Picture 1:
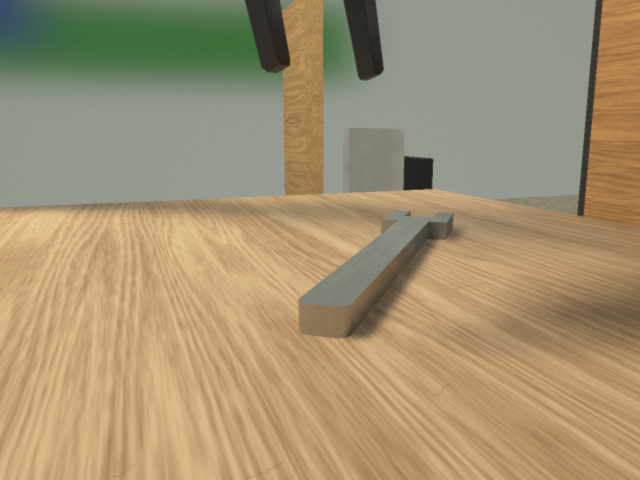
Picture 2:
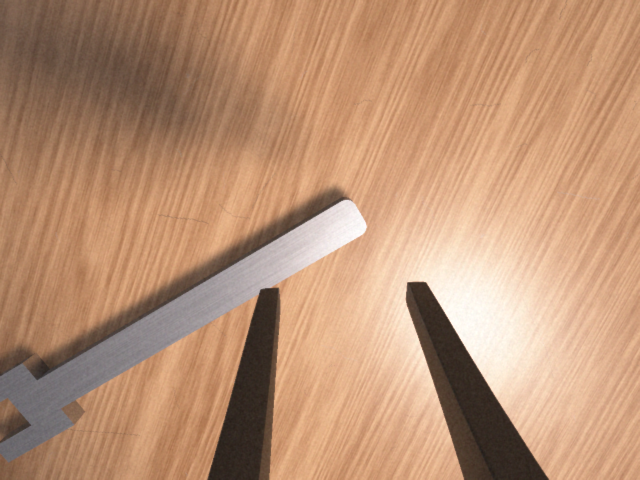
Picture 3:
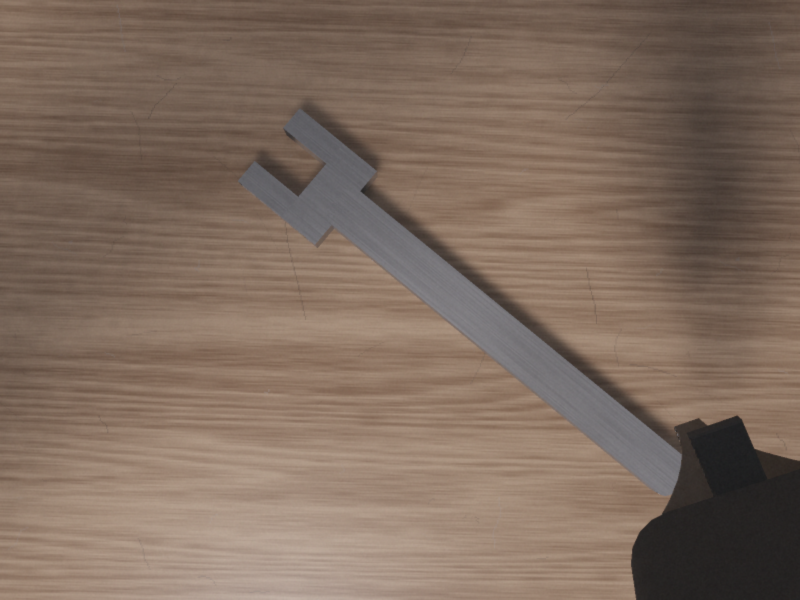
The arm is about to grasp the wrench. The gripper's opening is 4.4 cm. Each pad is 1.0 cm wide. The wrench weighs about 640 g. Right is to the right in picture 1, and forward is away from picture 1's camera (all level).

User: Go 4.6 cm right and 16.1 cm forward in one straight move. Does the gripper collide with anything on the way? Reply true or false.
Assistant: false
